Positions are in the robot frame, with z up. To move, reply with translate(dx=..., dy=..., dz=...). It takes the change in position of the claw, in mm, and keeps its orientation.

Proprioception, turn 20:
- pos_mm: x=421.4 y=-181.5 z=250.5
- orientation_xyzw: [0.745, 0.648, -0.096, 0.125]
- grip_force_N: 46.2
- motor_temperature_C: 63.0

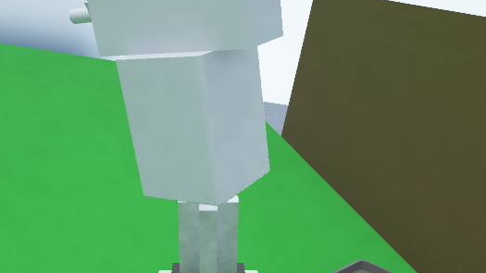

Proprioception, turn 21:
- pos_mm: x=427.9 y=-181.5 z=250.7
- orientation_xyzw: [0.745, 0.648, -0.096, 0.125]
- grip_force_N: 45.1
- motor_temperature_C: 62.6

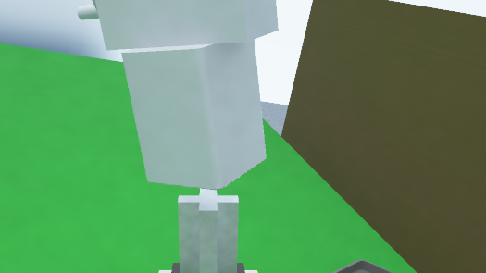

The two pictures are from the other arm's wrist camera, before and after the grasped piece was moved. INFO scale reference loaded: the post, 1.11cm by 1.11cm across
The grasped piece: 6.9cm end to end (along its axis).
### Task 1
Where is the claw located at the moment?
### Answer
x=427.9 y=-181.5 z=250.7
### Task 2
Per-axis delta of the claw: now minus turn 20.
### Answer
x=6.5 y=0.0 z=0.2
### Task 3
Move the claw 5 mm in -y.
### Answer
translate(dx=0.0, dy=-5.0, dz=0.0)
